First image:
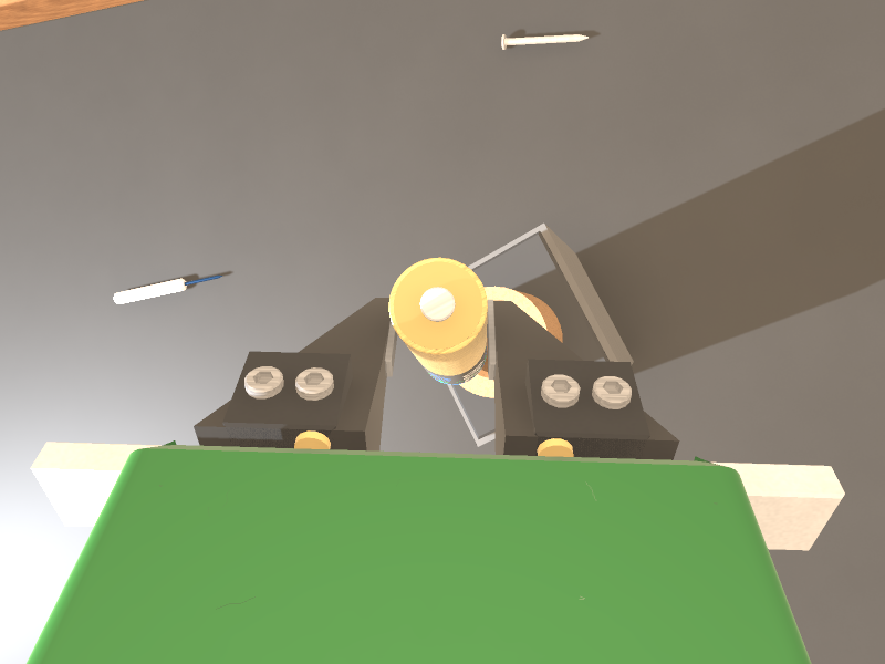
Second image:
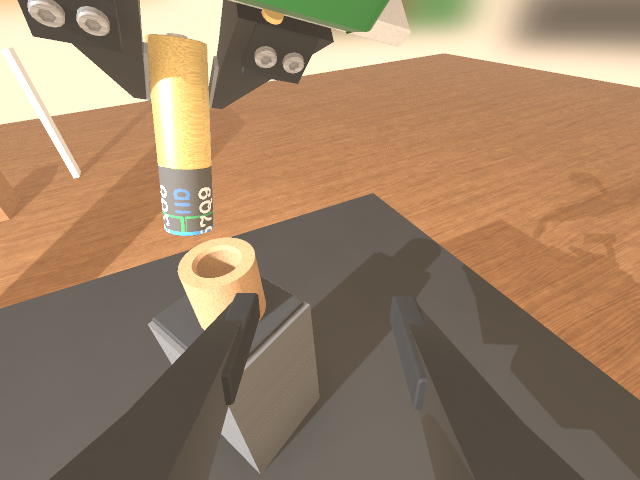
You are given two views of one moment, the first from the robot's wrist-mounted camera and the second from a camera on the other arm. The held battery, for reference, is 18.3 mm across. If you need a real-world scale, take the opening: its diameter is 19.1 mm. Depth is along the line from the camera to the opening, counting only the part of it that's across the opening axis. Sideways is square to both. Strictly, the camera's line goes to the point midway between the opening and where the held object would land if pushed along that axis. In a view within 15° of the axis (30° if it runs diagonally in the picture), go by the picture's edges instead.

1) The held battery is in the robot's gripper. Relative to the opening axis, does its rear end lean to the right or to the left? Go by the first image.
right
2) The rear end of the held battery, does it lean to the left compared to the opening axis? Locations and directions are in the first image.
no
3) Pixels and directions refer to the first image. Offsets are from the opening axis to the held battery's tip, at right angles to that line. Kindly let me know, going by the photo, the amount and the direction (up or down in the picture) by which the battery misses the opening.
Down, 2.4 mm
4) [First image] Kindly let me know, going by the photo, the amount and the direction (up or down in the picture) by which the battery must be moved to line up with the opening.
Up, 2.4 mm
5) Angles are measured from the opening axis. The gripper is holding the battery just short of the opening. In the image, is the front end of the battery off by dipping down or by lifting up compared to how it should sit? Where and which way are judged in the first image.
down
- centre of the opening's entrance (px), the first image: [492, 342]
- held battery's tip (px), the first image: [453, 352]
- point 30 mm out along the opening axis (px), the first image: [467, 344]
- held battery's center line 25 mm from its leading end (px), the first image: [449, 338]
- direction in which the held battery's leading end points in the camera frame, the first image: [0.06, 0.16, 0.98]
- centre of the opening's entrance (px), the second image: [217, 260]
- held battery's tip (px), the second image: [189, 227]
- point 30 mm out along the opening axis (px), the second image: [198, 204]
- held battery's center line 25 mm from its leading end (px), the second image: [185, 164]
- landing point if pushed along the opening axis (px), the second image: [204, 268]
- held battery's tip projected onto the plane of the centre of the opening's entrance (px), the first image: [473, 349]
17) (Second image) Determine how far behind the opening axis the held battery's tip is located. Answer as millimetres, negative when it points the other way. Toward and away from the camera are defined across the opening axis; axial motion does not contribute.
-2.2
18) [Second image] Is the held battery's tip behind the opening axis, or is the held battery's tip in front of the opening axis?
in front
